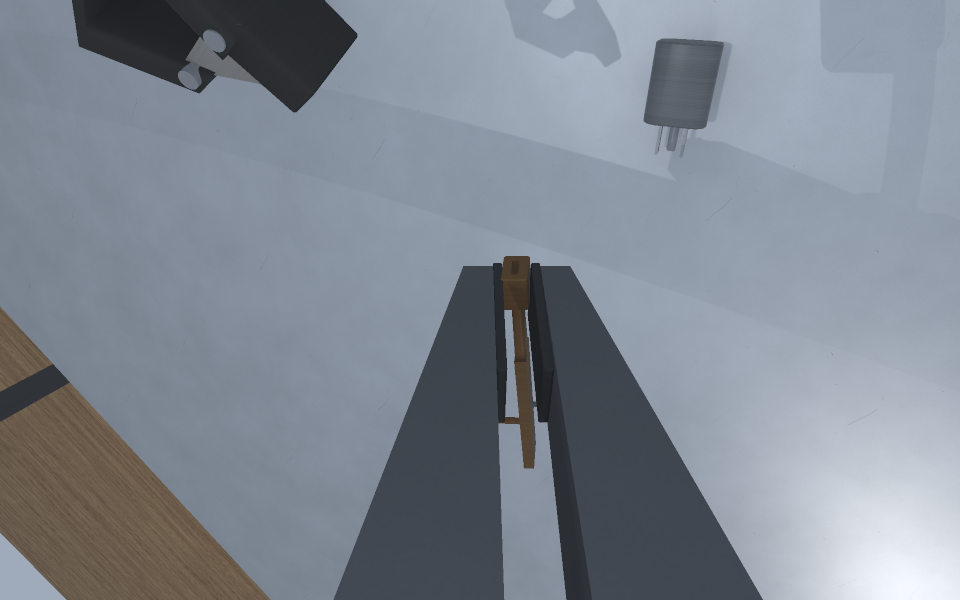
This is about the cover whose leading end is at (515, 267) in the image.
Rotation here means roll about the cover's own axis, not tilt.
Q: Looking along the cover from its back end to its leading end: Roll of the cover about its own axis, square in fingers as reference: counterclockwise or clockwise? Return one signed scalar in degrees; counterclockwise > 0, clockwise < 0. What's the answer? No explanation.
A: +8

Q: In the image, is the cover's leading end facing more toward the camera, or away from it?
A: toward

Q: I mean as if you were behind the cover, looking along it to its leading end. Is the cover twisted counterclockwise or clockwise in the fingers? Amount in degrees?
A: counterclockwise, 8°

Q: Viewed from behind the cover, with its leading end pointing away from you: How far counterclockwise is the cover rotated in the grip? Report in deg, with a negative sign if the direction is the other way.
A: +8

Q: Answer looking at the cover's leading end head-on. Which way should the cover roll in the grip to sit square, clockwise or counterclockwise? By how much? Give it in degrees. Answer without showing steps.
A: counterclockwise, 8°
